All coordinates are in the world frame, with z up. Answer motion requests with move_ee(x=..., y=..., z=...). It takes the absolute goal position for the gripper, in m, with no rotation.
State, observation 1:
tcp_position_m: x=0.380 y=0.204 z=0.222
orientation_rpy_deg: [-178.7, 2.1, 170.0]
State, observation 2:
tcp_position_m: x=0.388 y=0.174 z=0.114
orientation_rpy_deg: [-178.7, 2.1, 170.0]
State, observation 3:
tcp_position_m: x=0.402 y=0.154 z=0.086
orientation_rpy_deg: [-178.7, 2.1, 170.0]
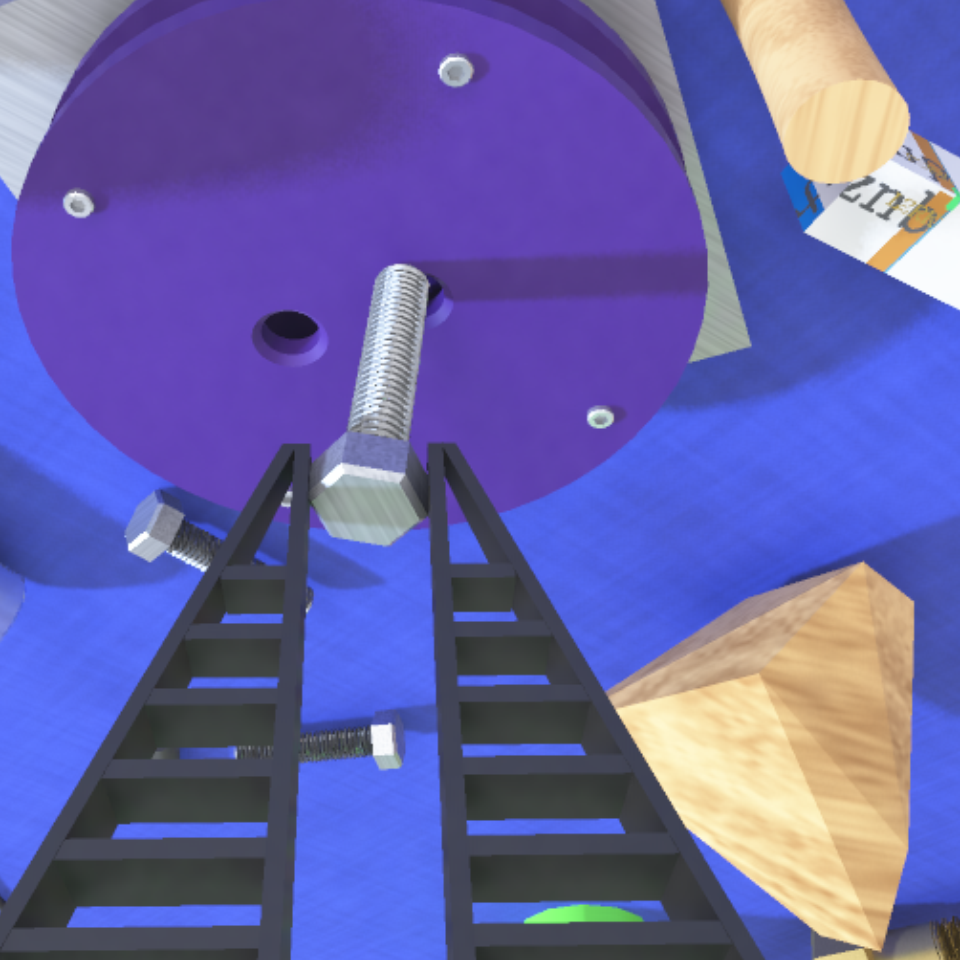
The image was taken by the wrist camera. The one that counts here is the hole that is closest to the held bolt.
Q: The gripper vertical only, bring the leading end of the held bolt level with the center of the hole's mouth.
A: move_ee(x=0.402, y=0.154, z=0.086)
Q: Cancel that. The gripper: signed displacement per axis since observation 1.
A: x=0.022 y=-0.050 z=-0.136
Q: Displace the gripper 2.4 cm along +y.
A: move_ee(x=0.402, y=0.178, z=0.086)
